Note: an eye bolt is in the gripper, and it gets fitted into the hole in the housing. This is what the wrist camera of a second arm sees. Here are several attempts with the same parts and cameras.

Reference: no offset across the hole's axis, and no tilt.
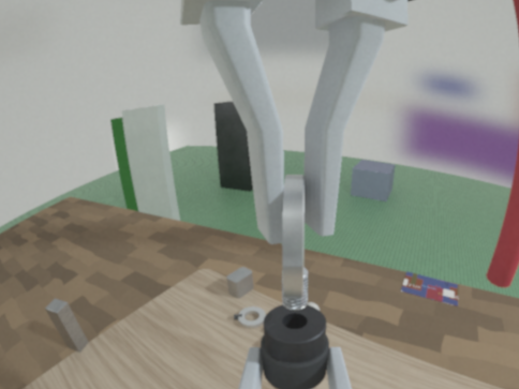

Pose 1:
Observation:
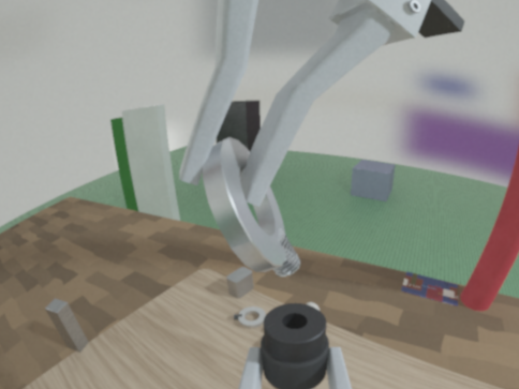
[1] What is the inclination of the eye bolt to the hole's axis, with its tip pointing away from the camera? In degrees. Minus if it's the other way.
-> 12
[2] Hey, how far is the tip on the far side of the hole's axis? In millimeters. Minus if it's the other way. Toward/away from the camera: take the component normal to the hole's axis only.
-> -1.5
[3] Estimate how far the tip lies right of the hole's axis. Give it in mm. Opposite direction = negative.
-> -1.9
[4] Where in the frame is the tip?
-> (288, 267)

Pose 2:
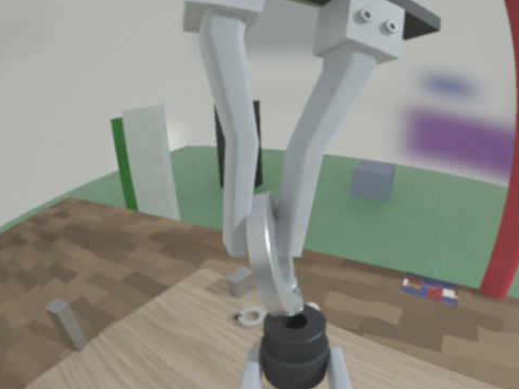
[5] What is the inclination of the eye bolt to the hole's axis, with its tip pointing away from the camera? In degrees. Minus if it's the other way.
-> 12
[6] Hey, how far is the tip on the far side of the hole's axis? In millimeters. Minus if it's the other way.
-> 2.3
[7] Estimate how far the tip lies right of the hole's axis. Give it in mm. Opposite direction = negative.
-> -0.9
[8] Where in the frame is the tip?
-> (291, 307)

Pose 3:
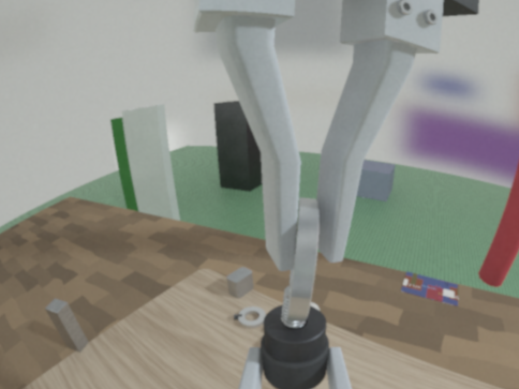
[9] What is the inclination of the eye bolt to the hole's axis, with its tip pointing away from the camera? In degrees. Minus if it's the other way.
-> 3
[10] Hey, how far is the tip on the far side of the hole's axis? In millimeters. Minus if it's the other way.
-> -1.2
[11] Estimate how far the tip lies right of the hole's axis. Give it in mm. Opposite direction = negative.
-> -0.4
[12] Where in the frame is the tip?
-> (293, 319)

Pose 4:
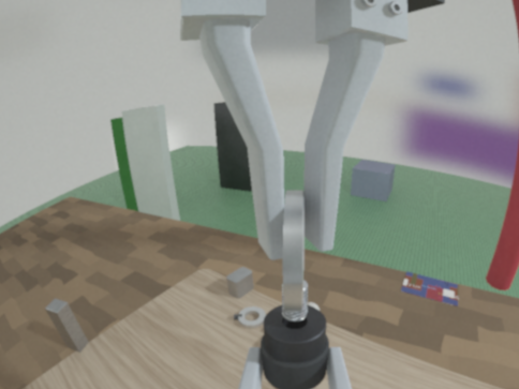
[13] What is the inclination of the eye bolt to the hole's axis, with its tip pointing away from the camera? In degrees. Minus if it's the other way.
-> 0
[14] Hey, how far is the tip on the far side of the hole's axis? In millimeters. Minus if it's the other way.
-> 0.0
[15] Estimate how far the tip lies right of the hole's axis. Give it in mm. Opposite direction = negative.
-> 0.0
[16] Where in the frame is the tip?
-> (294, 314)

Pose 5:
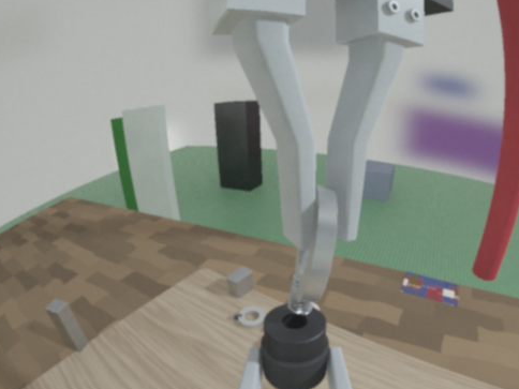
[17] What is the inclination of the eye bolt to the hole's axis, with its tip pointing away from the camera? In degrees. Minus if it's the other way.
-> -4
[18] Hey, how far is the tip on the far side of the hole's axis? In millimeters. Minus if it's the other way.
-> 1.5
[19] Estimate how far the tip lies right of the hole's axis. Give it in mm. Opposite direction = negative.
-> 1.6
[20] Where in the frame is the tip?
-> (299, 307)

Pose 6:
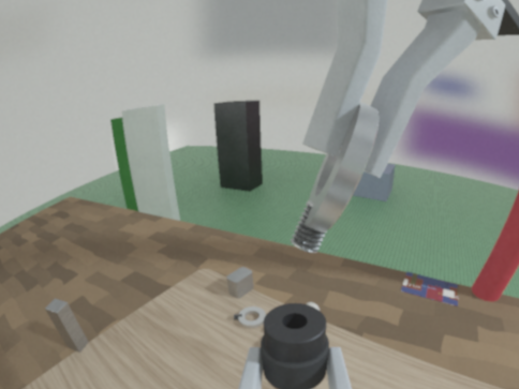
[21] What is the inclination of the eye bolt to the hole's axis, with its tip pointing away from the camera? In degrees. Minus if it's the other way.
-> -8
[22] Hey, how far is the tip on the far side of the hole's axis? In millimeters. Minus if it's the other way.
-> -4.9
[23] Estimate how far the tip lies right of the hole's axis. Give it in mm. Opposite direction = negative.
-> 2.4
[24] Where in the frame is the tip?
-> (303, 246)
